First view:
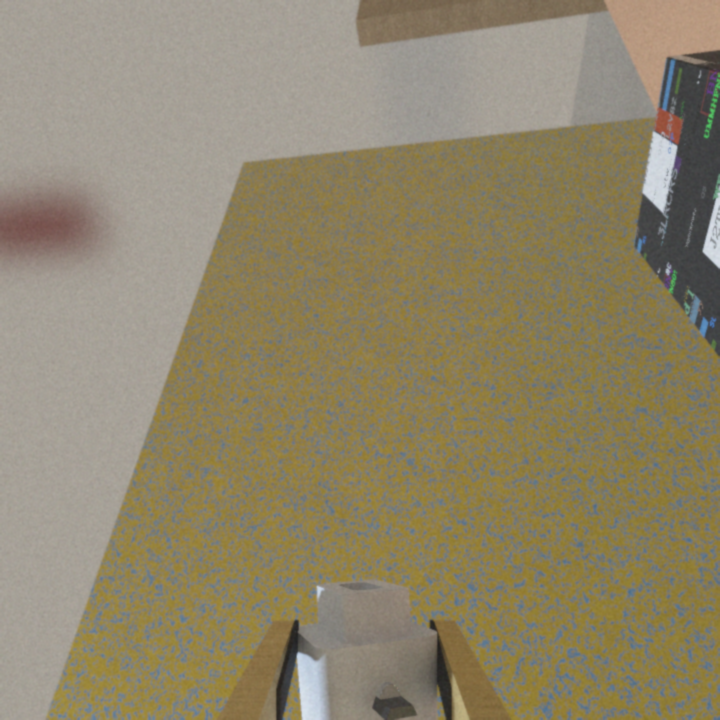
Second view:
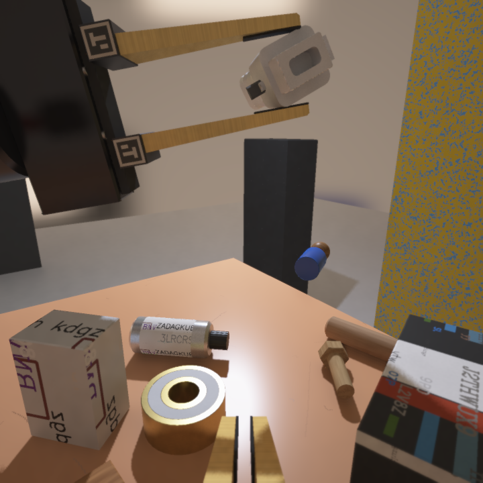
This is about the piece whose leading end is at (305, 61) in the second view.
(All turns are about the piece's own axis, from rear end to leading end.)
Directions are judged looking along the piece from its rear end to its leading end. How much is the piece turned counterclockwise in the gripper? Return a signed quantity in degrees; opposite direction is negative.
-18
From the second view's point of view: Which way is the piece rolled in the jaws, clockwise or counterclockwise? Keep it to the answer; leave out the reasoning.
Counterclockwise
